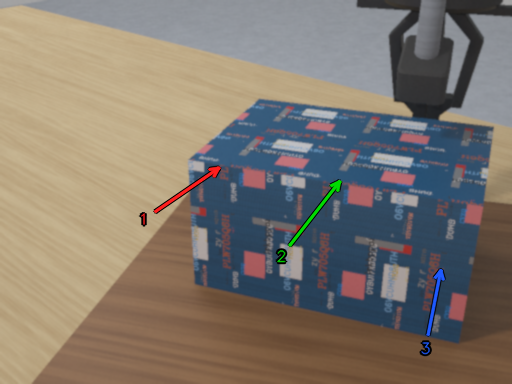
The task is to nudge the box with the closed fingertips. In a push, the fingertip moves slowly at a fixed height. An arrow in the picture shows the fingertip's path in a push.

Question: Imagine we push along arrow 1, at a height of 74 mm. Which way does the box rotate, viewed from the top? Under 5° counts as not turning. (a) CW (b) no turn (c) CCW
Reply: a
